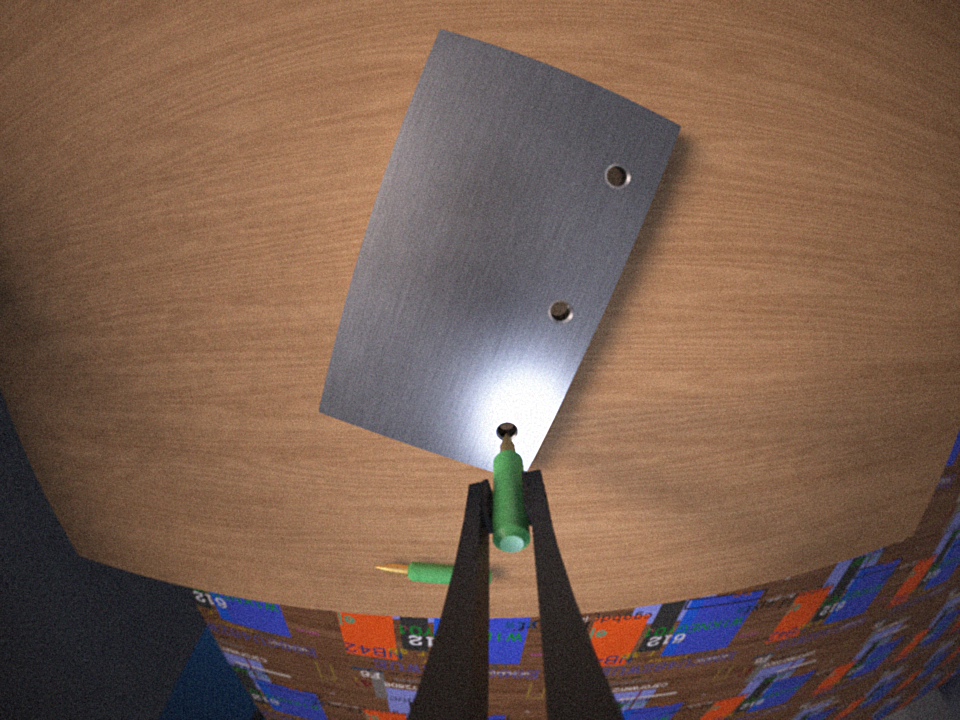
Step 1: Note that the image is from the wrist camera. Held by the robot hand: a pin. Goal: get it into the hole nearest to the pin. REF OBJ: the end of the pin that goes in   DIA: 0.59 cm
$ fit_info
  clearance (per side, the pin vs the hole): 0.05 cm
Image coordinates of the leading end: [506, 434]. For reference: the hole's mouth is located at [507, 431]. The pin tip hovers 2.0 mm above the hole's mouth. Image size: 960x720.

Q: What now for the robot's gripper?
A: It's lined up and straight, so guide it straight in.

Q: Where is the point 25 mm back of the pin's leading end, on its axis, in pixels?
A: [508, 472]

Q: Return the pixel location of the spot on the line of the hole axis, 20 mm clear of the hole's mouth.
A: [508, 460]

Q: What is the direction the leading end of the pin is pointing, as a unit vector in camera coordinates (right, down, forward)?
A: [0.03, -0.36, 0.93]

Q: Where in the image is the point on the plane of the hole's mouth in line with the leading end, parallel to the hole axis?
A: [506, 431]

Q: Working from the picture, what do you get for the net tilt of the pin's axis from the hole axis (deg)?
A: 0.2
